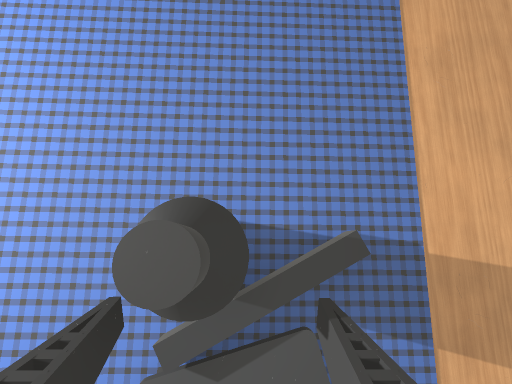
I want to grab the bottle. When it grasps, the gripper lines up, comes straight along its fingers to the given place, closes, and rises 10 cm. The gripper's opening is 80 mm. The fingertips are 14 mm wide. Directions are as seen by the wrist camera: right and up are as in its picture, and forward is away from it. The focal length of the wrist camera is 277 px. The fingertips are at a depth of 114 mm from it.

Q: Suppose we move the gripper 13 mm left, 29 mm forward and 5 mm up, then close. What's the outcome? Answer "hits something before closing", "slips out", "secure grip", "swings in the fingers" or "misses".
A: secure grip

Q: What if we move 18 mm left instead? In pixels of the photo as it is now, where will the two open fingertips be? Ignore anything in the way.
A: (78, 311) and (274, 312)

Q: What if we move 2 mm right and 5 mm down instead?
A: (127, 324) and (321, 324)

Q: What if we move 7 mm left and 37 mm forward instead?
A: (142, 282) and (290, 283)

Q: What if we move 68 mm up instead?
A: (122, 146) and (317, 150)
